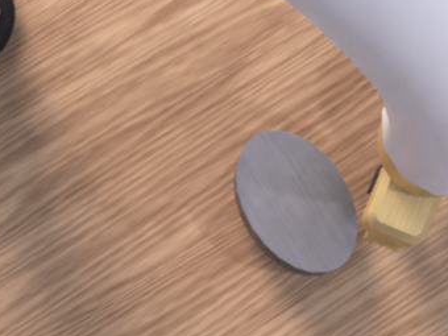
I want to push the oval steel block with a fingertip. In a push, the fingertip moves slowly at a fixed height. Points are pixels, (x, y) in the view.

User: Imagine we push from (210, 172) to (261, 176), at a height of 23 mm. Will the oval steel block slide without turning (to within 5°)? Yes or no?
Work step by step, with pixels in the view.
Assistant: In the view, it goes mostly right.
The center of mass is at (293, 204).
The push's line passes above the center of mass.
Pushing right, above the center of mass, turns it clockwise.
Answer: No
